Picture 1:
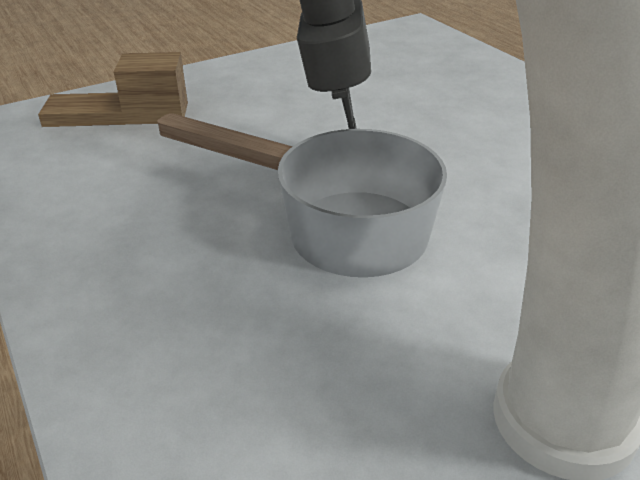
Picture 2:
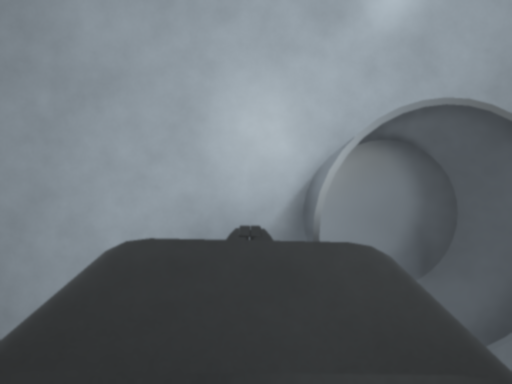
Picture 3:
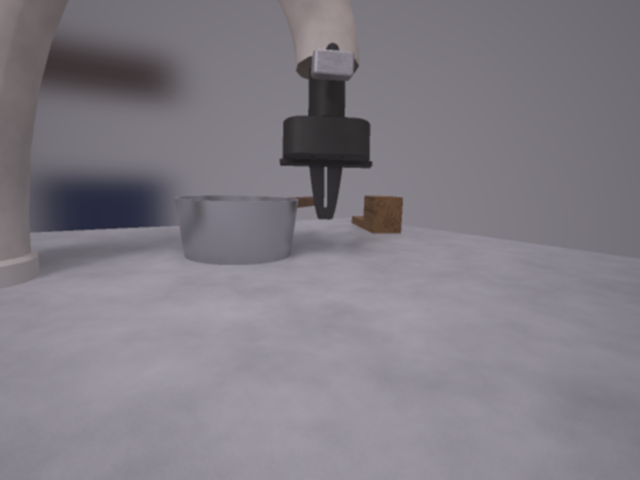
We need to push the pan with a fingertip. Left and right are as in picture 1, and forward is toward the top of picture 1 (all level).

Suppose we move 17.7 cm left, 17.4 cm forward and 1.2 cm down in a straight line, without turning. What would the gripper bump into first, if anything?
Nothing
